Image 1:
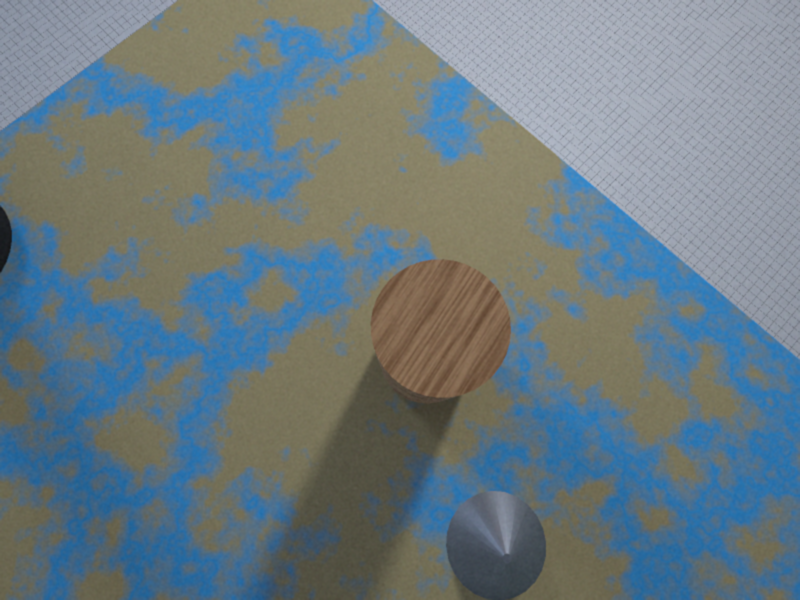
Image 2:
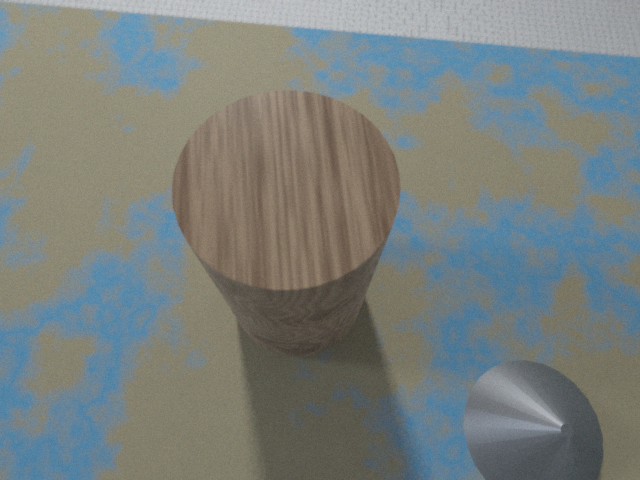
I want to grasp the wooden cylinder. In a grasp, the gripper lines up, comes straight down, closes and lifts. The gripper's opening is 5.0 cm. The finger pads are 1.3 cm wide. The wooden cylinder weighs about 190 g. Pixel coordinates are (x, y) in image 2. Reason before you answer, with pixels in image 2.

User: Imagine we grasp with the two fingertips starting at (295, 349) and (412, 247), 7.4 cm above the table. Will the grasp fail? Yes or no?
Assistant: Way in: clear.
The fingers overlap it by 3.1 cm from their tips.
They meet a corner or a slope.
That's too steep for friction to hold.
Answer: Yes
